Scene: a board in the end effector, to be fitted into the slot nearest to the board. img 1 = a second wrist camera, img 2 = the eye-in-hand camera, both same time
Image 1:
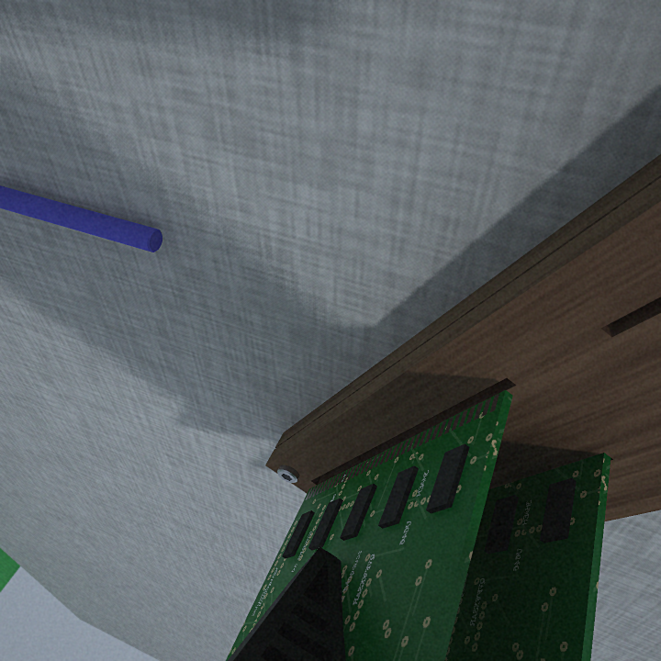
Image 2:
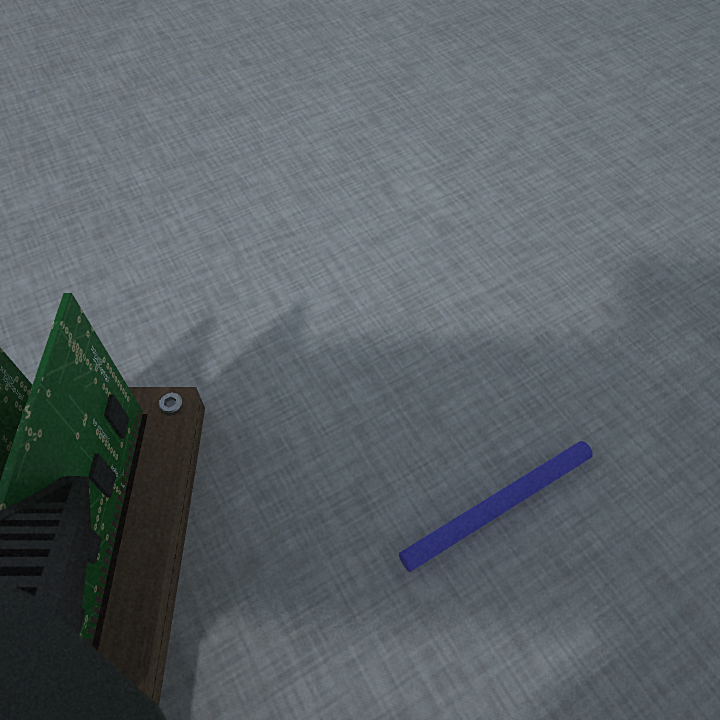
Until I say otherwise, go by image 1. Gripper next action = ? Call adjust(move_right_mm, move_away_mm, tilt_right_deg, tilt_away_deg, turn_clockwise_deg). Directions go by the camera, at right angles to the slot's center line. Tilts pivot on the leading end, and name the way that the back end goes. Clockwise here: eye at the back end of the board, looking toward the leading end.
adjust(-0.3, 0.0, 0, 0, 0)
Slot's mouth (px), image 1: [389, 444]
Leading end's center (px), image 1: [387, 452]
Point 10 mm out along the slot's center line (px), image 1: [374, 483]
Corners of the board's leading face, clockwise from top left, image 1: [312, 486], [499, 392], [506, 397], [317, 490]
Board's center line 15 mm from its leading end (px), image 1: [362, 513]
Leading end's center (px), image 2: [107, 560]
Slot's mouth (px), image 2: [111, 561]
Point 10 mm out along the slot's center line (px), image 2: [95, 548]
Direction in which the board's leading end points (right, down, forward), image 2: [-0.01, 0.55, 0.84]
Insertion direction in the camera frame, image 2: [0.00, 0.55, 0.84]
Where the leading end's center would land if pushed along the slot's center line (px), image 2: [110, 562]
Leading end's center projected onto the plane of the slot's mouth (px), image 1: [390, 444]
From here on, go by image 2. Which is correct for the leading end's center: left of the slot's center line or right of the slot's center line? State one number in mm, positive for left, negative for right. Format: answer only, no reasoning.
0
